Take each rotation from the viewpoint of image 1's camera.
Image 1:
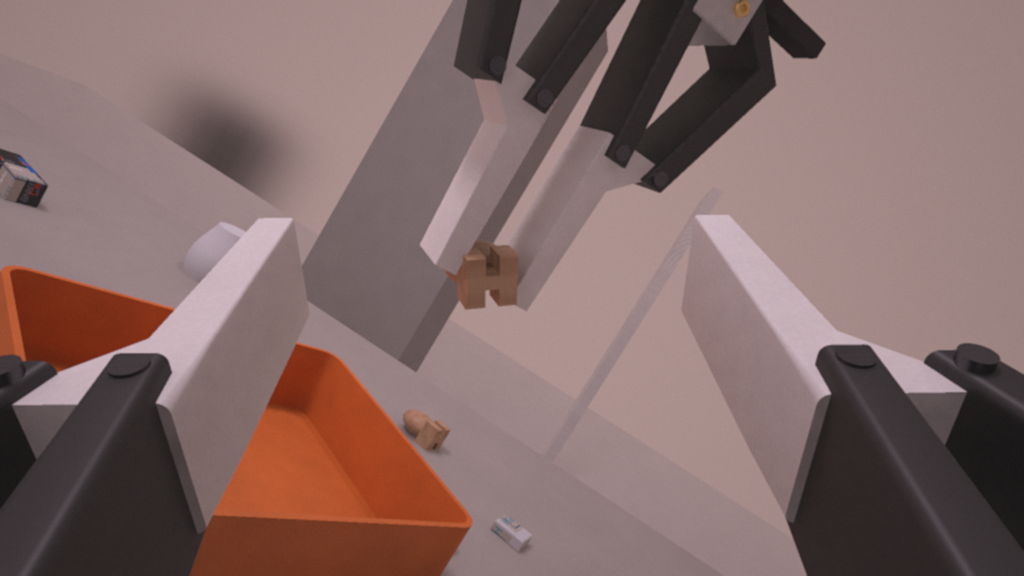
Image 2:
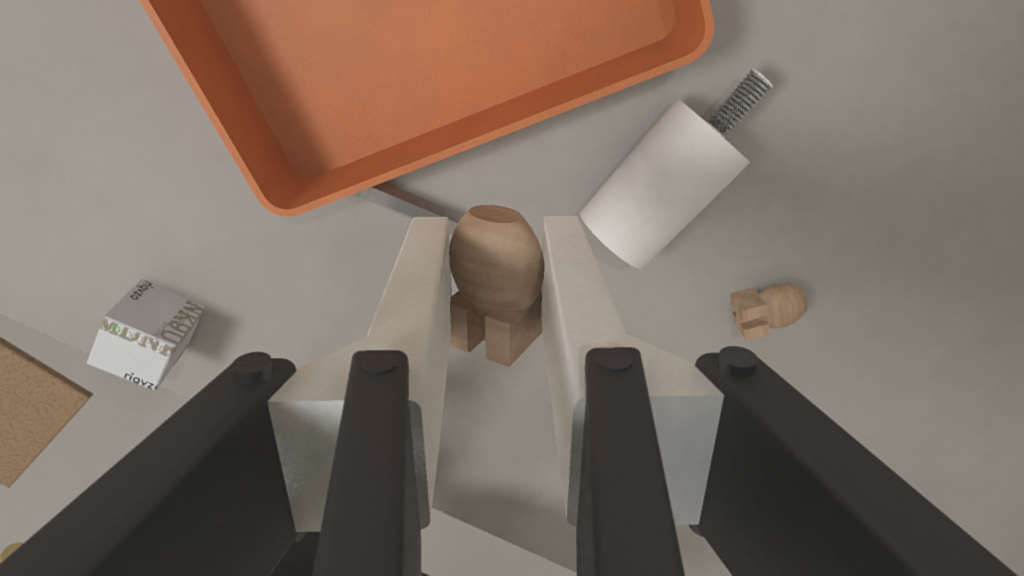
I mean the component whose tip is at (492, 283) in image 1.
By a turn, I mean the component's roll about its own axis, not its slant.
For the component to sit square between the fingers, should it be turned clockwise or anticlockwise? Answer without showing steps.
clockwise

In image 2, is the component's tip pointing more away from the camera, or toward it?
away
